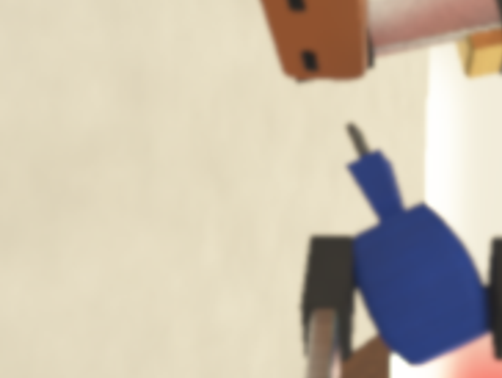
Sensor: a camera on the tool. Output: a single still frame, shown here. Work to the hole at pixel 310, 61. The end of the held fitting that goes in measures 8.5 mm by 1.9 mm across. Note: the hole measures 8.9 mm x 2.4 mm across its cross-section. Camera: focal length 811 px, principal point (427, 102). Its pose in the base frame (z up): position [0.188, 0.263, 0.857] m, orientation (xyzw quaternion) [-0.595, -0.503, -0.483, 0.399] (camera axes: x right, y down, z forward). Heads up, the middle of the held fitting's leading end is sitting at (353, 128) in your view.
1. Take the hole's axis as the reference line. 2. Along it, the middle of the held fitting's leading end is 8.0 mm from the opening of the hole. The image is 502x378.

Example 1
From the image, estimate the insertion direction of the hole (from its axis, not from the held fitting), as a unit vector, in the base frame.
[-0.85, 0.52, -0.09]
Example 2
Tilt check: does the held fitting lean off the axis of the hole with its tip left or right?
left
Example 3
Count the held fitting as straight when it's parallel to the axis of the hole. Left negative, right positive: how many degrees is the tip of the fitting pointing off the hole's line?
-24°
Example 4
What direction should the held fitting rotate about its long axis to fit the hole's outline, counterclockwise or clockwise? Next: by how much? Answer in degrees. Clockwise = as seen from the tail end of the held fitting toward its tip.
Can't tell exactly from this view: probably between 17° clockwise and 12° counterclockwise. A closer look or another angle would help.
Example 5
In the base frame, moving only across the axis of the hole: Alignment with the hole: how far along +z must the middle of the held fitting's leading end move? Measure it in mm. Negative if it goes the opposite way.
-4
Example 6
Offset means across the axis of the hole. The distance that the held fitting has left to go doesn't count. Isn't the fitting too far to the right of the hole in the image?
Yes
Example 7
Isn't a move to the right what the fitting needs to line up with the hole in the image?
No
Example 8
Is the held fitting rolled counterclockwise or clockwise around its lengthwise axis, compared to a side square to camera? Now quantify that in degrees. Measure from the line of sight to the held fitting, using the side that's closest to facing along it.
Hard to tell from this view: somewhere between 5° clockwise and 24° counterclockwise. I'd look again from closer, or from another side.
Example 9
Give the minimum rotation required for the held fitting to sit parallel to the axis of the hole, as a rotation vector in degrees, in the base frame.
[13, 20, -5]
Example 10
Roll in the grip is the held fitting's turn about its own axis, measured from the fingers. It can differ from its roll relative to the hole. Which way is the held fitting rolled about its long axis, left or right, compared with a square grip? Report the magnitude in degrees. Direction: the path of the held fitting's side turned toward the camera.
Hard to tell from this view: probably between 30° left and 1° left. A closer look or another angle would help.
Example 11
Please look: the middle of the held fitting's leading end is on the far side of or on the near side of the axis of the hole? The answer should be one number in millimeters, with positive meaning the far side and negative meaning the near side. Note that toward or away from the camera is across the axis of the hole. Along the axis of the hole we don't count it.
12
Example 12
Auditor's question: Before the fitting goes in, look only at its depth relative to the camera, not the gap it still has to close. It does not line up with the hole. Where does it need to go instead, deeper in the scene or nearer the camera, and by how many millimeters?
Nearer the camera, 12 mm
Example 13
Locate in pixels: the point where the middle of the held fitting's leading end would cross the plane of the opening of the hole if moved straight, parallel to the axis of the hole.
(354, 89)
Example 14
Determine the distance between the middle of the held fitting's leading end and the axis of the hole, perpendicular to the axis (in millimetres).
14 mm
